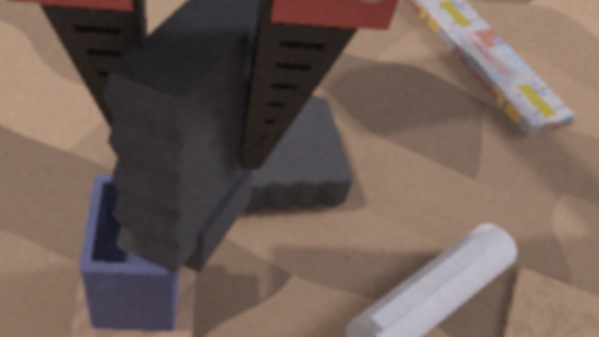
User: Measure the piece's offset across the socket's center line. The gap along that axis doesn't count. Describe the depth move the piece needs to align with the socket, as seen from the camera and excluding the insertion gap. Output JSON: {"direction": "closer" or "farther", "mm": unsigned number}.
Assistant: {"direction": "farther", "mm": 4.7}
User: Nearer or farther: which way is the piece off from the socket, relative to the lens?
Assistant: Nearer
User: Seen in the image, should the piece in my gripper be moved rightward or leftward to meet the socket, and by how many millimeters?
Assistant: Leftward, 13.2 mm
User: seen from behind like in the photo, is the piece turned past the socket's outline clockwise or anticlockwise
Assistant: clockwise
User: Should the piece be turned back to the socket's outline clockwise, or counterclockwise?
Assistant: counterclockwise
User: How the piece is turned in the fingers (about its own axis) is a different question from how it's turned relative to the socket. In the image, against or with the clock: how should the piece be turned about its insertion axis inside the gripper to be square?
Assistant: against the clock
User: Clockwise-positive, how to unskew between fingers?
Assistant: -26.9°
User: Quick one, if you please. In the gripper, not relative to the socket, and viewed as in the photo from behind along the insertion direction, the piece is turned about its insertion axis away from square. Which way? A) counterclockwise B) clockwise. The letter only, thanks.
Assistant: B
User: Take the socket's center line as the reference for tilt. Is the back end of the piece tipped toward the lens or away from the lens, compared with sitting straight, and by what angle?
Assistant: Away from the lens, 3.8°
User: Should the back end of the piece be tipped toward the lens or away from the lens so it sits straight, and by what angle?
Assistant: Toward the lens, 3.8°
